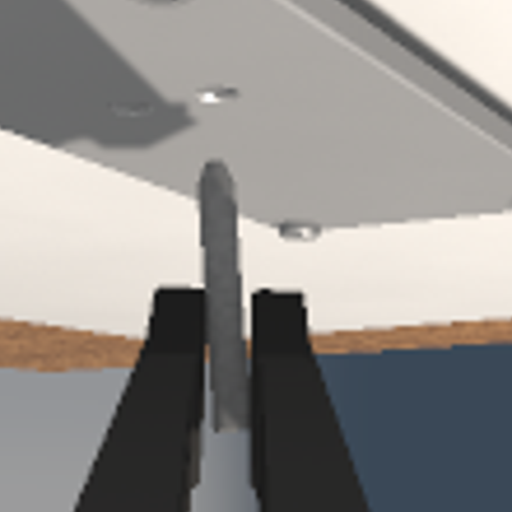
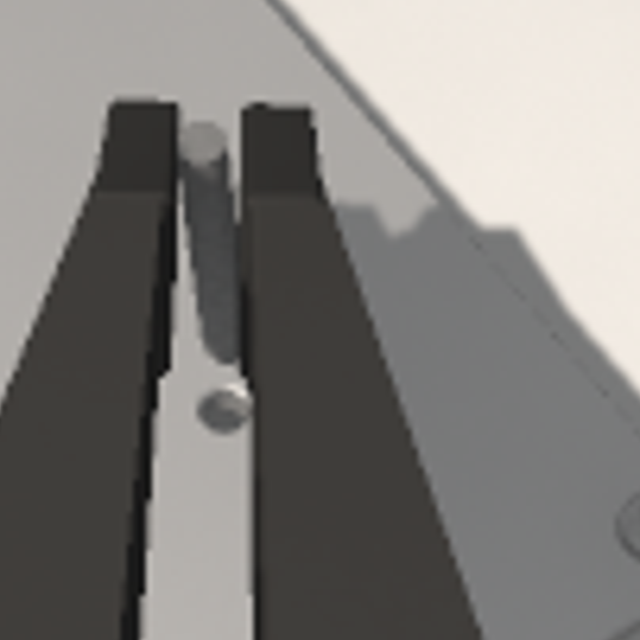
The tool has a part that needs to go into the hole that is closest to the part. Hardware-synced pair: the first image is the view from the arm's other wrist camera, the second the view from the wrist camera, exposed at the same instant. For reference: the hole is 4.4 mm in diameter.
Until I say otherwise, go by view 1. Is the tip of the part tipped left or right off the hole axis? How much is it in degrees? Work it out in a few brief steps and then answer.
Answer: Tip at (214, 162)
20 mm back along its center line: (226, 347)
If it were straight, that would be at (209, 348)
The difference has a component of 17.4 px right
At about 9.46 px/mm, that's 17.4 / 9.46 = 1.8 mm
Its rear end leans asin(1.8 / 20) = 5° that way, so its tip points left
=> 5 degrees left
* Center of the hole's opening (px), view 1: (216, 94)
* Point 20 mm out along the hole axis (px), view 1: (211, 279)
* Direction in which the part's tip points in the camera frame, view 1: [-0.07, -0.99, 0.09]
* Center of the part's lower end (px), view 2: (226, 355)
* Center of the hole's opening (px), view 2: (224, 408)
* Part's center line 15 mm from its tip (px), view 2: (214, 253)
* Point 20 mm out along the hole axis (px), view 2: (230, 280)
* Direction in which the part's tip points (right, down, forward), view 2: [0.06, 0.61, 0.79]
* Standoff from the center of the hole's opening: 7.2 mm
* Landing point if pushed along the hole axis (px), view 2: (224, 399)
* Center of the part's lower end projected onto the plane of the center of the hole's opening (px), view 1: (216, 96)
